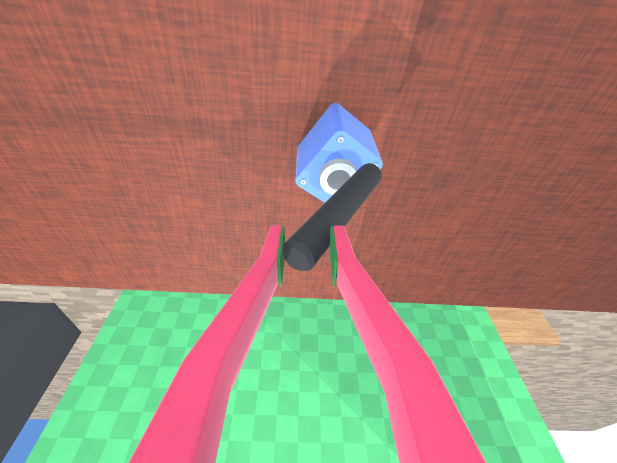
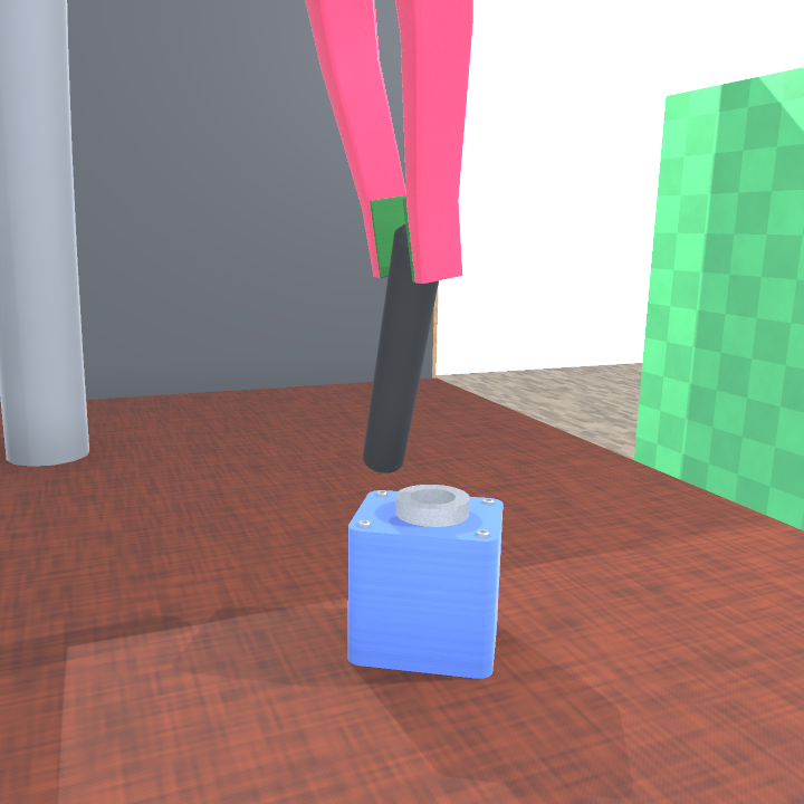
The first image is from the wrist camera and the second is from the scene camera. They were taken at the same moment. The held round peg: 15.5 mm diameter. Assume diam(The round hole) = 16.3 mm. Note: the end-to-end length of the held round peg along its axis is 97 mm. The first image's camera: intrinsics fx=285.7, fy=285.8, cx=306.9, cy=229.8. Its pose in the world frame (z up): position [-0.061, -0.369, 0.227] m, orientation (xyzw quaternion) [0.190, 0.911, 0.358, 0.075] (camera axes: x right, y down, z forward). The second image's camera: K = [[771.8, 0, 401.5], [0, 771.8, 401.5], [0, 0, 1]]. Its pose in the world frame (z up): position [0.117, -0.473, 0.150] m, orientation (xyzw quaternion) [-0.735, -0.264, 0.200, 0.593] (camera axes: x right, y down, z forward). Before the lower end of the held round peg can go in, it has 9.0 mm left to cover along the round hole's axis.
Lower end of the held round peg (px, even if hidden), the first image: (370, 173)
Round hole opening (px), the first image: (338, 180)
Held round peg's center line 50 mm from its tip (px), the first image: (340, 208)
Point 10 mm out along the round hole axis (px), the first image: (339, 188)
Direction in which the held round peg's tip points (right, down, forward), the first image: [0.48, -0.50, 0.72]
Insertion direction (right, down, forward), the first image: [0.00, -0.68, 0.73]
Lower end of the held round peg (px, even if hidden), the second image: (382, 461)
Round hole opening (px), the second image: (432, 496)
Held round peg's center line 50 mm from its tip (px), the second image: (400, 356)
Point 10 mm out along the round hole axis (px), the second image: (433, 469)
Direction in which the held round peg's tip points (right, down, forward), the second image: [-0.13, 0.74, 0.66]
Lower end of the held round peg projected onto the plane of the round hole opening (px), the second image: (382, 484)
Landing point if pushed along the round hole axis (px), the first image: (368, 166)

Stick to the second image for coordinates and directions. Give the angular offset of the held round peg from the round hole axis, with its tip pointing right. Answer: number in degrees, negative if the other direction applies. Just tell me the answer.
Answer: -7

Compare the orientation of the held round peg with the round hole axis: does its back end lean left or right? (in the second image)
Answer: Right

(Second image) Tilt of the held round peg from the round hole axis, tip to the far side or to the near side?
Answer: Far side

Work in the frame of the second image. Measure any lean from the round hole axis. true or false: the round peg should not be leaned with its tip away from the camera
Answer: true

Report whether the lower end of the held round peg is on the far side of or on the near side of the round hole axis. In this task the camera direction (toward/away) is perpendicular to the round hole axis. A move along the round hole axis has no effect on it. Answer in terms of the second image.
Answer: Far side

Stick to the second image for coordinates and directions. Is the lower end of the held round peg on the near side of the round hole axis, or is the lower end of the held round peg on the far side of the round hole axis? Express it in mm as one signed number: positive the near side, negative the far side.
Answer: -11.9

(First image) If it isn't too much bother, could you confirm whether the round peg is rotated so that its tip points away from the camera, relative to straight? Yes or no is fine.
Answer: Yes

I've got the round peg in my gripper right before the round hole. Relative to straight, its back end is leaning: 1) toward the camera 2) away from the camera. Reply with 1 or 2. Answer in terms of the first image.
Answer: 1
